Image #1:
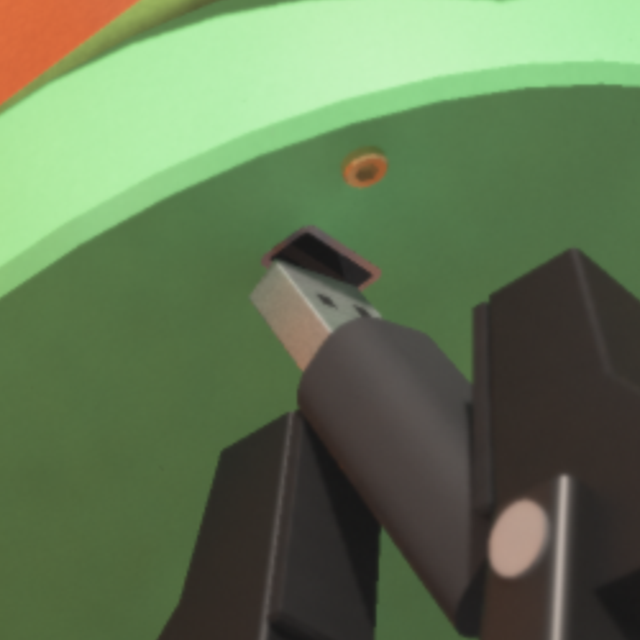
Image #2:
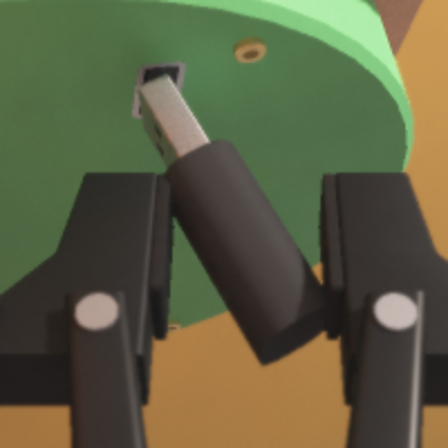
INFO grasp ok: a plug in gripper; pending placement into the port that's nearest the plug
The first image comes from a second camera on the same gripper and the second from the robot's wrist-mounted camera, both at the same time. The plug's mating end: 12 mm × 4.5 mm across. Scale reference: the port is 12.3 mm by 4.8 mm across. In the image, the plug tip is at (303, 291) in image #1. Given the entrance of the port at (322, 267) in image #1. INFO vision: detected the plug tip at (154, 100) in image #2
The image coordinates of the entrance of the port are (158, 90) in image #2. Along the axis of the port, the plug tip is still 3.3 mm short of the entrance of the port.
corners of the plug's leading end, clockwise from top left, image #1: (273, 257), (356, 285), (331, 323), (246, 297)
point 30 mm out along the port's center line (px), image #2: (197, 291)
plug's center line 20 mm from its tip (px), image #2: (227, 220)
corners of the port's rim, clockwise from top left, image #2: (144, 68), (179, 65), (170, 111), (138, 115)
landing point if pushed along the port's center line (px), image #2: (150, 80)
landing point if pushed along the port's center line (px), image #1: (295, 264)
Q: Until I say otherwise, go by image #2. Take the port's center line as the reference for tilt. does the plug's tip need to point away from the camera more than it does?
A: yes
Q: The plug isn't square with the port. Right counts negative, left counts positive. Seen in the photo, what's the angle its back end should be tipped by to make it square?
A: 18°
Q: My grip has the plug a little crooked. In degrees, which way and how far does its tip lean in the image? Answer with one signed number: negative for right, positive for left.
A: 18°
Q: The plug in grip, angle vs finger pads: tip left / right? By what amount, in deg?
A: 30 degrees left
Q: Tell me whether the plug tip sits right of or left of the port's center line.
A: left
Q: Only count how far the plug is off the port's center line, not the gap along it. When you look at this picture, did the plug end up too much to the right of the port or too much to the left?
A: left
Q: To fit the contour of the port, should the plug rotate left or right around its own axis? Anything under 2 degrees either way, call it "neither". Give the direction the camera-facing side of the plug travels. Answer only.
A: right
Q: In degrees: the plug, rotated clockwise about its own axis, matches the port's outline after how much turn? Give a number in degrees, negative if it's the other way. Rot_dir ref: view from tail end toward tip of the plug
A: +9
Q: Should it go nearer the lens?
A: No
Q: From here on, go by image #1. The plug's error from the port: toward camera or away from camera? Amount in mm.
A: Toward camera, 2 mm.
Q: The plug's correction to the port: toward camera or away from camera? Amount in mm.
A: Away from camera, 2 mm.
